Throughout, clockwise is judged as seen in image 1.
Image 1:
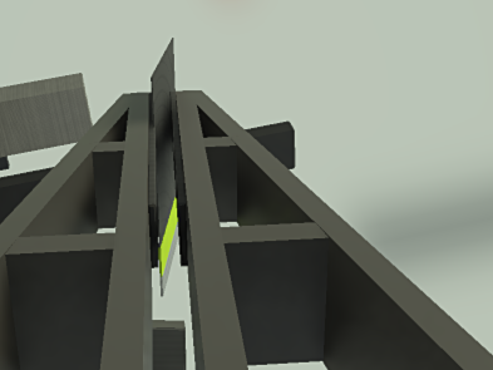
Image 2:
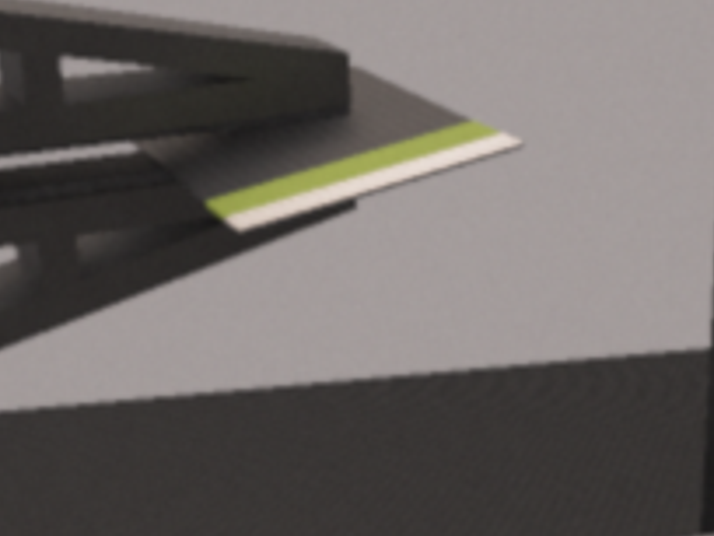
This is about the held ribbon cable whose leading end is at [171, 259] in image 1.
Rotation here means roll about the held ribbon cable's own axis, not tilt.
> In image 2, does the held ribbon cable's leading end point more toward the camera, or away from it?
Toward

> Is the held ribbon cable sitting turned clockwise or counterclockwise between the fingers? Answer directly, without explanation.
Clockwise
